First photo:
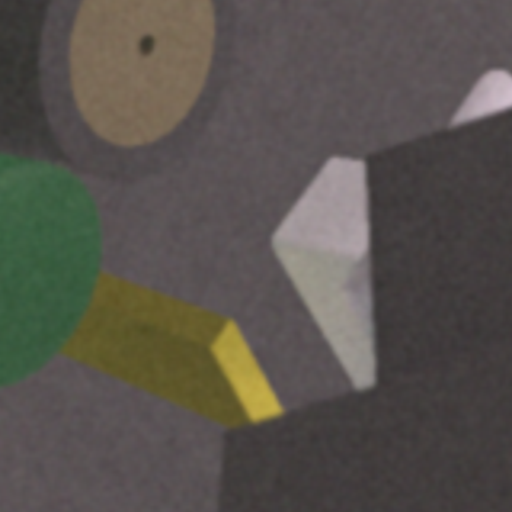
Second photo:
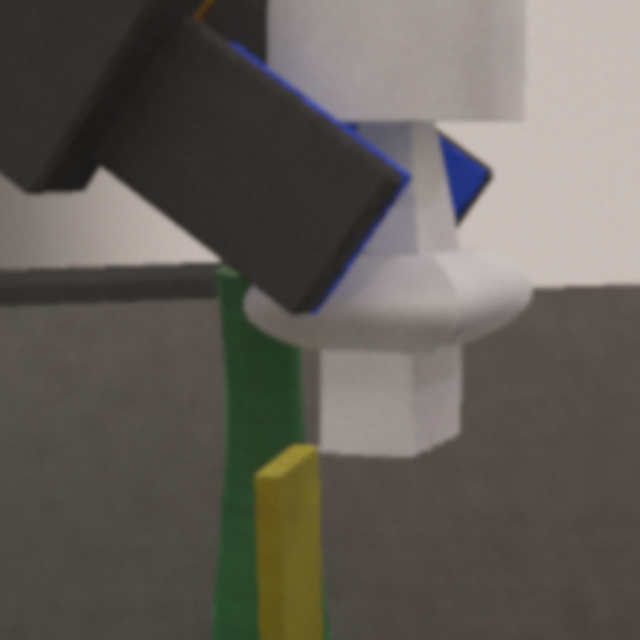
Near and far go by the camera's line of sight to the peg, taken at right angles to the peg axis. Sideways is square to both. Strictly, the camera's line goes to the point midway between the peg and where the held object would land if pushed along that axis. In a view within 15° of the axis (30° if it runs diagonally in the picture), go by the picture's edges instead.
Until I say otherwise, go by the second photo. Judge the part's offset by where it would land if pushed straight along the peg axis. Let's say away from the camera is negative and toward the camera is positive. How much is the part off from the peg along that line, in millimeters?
+5 mm
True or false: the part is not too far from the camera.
True
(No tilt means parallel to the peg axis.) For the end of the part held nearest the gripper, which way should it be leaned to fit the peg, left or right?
left
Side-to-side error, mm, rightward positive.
15 mm
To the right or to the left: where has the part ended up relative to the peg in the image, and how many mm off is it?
To the right, 15 mm
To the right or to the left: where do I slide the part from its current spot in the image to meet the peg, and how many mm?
To the left, 15 mm
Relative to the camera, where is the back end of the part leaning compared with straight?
Away from the camera
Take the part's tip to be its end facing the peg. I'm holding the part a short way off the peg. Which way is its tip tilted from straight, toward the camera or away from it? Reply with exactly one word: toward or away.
toward
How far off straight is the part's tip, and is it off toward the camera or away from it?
7°, toward the camera
